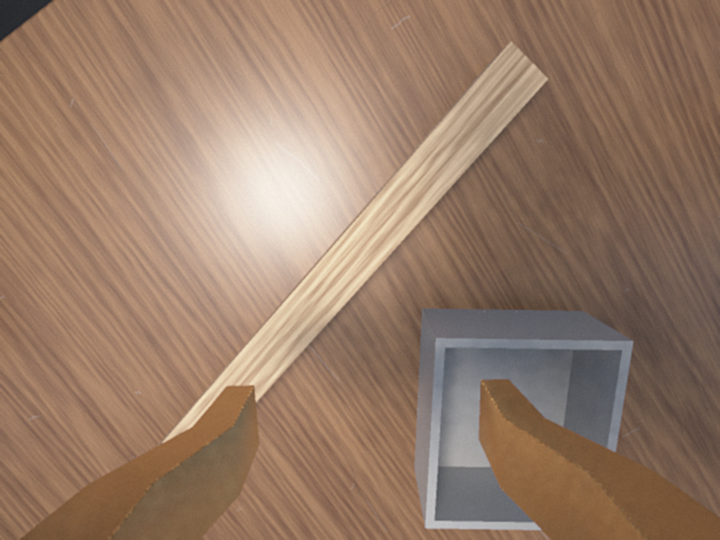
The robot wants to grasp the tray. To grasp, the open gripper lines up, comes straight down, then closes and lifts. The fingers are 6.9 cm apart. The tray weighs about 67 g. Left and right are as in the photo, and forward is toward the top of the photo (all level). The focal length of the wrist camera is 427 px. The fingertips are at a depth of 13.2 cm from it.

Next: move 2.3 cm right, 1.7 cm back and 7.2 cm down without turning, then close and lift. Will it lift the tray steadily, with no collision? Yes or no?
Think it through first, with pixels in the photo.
Open fingertips: (341, 366) and (483, 362)
Their height above the table: 1.7 cm
Way in: clear.
The fingers overlap it by 2.4 cm from their tips.
Width at the pads: 0.3 cm
Once gripped, the pads press on it head-on.
Weight: about 67 g
Center of mass: (504, 408), 4.6 cm horizontally from the middle of where it's gripped
The pads can hold that.
Answer: Yes
